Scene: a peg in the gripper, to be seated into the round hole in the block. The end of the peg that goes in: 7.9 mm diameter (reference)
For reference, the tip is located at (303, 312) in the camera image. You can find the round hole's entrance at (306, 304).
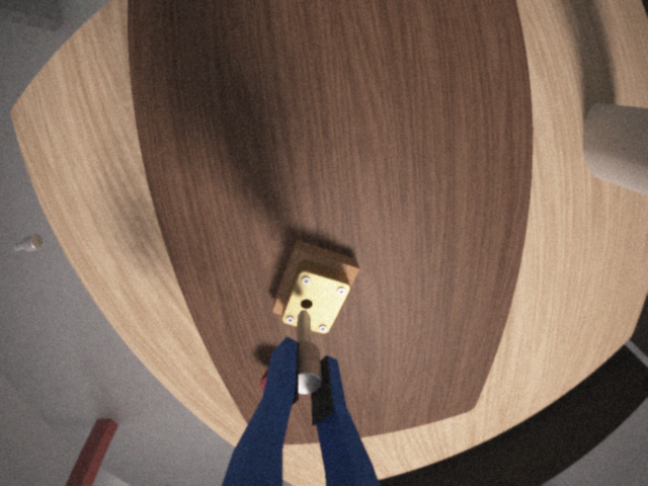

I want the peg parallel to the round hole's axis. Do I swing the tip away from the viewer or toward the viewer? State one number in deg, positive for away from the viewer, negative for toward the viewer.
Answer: -1

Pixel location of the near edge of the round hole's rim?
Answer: (306, 298)

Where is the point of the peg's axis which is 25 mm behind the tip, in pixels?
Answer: (304, 340)

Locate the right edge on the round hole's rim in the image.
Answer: (313, 304)

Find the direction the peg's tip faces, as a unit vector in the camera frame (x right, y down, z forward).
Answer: [-0.06, -0.35, 0.93]

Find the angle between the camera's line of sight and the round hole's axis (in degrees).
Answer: 35°

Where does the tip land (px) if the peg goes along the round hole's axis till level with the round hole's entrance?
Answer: (303, 303)

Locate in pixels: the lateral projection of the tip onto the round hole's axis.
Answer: (306, 314)
